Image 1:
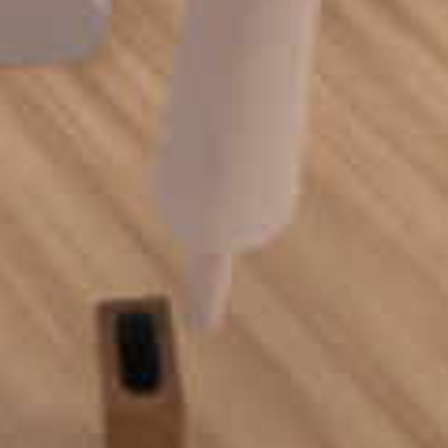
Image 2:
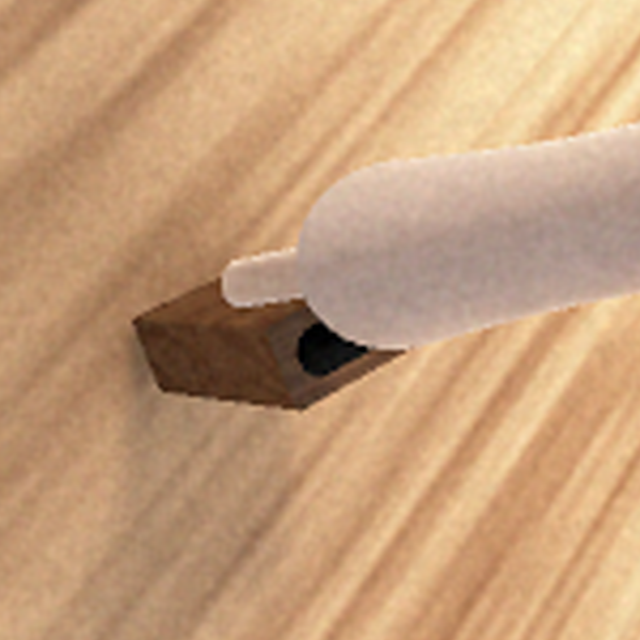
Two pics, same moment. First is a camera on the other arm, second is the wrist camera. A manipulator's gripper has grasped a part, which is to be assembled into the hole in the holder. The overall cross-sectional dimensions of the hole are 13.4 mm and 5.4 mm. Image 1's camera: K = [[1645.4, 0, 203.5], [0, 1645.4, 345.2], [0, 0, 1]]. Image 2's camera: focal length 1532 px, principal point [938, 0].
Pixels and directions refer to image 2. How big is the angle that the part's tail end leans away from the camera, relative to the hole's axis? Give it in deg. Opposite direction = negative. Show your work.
Tip at [280, 277]
50 mm back along its center line: [613, 213]
If it were straight, that would be at [593, 284]
The difference has a component of 17.0 px farther from the camera
At about 10.38 px/mm, that's 17.0 / 10.38 = 1.6 mm
Its tail end leans asin(1.6 / 50) = 2° that way, so its tip points closer to the camera
Final answer: 2
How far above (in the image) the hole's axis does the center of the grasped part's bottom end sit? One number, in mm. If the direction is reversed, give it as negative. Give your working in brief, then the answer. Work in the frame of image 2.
Tip at [280, 277], hole at [357, 330]
Gap along the axis ≈ 2.0 mm
Pushed straight in, it lands at [271, 277]
Its miss has a component of 49.1 px up in the image
Scale that way ≈ 10.13 px/mm
Offset = 49.1 / 10.13 = 4.8 mm
Final answer: 4.8
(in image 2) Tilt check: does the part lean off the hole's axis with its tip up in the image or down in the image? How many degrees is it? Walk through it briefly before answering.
Tip at [280, 277]
50 mm back along its center line: [613, 213]
If it were straight, that would be at [593, 284]
The difference has a component of 73.3 px up in the image
At about 12.95 px/mm, that's 73.3 / 12.95 = 5.7 mm
Its tail end leans asin(5.7 / 50) = 7° that way, so its tip points down in the image
Final answer: down, 7°
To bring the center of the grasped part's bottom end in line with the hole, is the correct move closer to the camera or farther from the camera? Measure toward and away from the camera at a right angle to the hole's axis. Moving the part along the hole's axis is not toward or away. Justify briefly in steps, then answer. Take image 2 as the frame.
Image 2: tip at [280, 277], hole at [357, 330]
Image 1: tip at [205, 295], hole at [138, 352]
Let g be the gap along the axis, d the offset away from image 2's camera, and s the offset downward in image 2
s ≈ -4.8 mm
In image 2 it looks -7.8 mm out along the axis: 0.49 g + 0.87 d + 0.03 s = -7.8
In image 1 it looks 6.5 mm out along the axis: 0.64 g - 0.7 d + 0.33 s = 6.5
Solving: g = 1.9 mm, d = -9.8 mm
Final answer: farther
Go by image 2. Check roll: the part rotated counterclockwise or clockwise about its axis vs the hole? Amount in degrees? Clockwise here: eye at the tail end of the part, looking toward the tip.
clockwise, 18°
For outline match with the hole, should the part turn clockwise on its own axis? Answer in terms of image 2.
no
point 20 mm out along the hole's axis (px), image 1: [132, 238]
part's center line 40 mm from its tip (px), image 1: [242, 62]
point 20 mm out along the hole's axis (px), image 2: [465, 337]
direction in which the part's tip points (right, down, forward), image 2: [-0.78, 0.21, 0.59]
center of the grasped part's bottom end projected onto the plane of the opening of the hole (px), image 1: [205, 306]
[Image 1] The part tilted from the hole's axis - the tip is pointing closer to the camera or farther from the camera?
farther
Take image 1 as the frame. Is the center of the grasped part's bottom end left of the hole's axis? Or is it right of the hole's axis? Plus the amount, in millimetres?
right, 8.4 mm
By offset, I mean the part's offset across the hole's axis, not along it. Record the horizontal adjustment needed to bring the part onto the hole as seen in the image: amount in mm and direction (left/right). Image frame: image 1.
8.4 mm left
